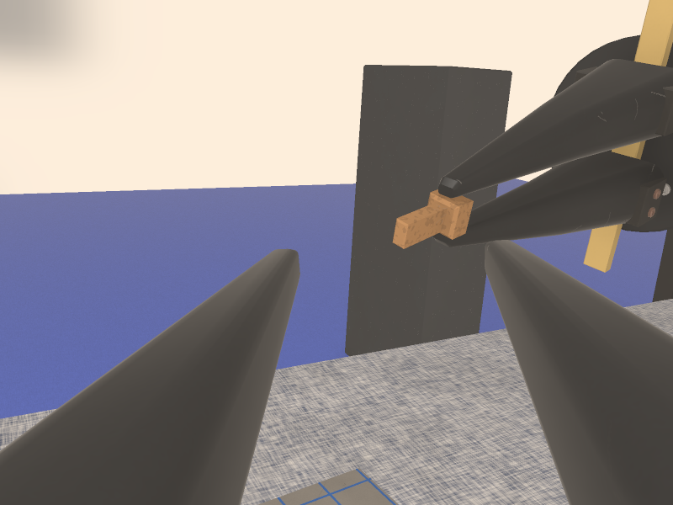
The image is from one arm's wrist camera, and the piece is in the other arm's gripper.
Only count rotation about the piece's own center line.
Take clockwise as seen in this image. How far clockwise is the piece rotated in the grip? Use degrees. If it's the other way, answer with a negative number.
5.5
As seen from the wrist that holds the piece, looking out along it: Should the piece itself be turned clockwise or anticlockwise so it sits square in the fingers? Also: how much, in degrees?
5.5° clockwise
